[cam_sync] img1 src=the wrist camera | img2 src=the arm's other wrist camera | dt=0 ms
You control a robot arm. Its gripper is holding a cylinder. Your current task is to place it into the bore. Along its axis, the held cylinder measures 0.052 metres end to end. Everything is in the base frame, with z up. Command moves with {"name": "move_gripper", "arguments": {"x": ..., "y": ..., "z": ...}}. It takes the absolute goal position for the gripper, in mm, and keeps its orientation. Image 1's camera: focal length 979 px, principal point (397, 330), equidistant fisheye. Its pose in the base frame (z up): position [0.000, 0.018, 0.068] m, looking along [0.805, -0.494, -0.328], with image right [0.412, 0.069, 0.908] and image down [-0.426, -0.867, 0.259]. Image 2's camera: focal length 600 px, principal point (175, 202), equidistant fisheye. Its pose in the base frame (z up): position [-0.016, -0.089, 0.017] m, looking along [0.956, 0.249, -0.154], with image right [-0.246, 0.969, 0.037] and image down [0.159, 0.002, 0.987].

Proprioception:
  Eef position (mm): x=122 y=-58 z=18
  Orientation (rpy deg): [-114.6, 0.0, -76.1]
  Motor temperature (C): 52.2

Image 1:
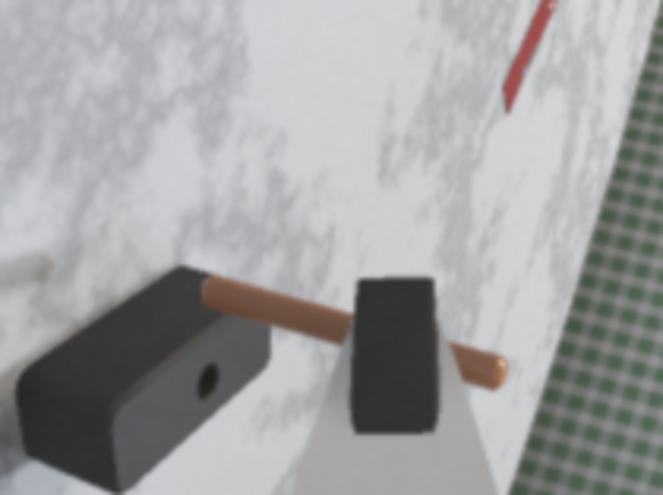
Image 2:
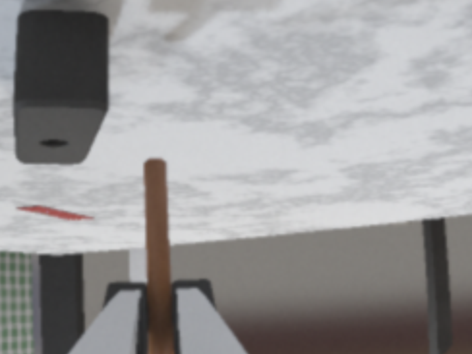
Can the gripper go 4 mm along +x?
{"name": "move_gripper", "arguments": {"x": 126, "y": -58, "z": 18}}
